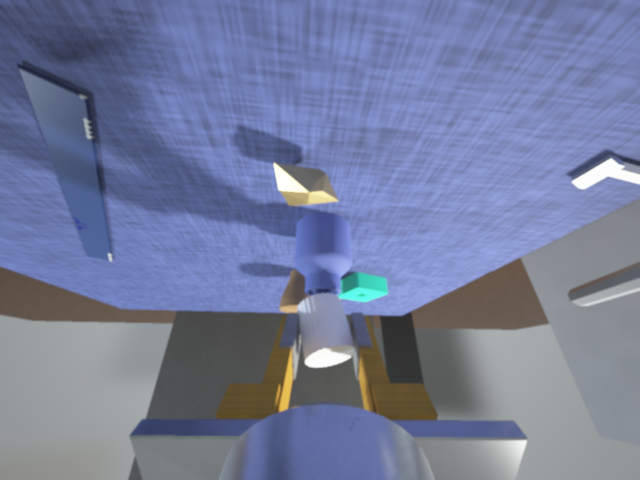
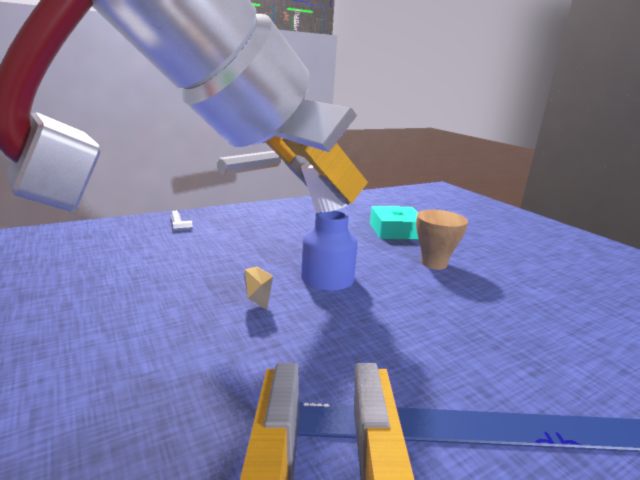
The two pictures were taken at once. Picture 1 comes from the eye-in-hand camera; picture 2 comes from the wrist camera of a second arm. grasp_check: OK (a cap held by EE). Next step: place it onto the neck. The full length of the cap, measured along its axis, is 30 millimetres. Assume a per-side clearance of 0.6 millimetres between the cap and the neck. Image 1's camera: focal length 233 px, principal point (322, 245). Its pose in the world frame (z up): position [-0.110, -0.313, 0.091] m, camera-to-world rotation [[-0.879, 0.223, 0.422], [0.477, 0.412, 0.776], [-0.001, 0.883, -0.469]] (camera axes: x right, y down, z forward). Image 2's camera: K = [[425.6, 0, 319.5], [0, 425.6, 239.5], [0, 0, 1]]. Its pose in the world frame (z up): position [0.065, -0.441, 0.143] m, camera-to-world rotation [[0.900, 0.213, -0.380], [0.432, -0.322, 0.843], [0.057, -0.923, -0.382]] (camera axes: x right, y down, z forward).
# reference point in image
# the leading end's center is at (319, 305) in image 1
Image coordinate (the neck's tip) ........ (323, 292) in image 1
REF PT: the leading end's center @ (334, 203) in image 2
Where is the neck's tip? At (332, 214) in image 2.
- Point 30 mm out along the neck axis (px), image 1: (323, 344)
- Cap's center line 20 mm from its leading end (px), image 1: (326, 337)
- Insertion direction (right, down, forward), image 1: [0.00, -0.88, 0.47]
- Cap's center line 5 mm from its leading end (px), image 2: (332, 196)
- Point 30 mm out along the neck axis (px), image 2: (335, 171)
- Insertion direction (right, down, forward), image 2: [-0.06, 0.92, 0.38]
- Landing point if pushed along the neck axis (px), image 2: (333, 215)
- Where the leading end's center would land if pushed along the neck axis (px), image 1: (319, 292)

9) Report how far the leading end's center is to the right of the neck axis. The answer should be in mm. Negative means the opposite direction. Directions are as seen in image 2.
1.1

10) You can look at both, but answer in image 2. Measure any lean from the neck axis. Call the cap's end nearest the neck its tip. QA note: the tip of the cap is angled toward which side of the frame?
Right

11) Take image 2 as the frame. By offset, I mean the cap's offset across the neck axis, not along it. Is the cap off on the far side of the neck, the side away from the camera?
No

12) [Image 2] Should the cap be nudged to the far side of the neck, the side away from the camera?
Yes

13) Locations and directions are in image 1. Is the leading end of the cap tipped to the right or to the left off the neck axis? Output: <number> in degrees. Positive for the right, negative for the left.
-12

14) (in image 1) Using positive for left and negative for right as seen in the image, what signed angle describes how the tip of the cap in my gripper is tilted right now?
12°
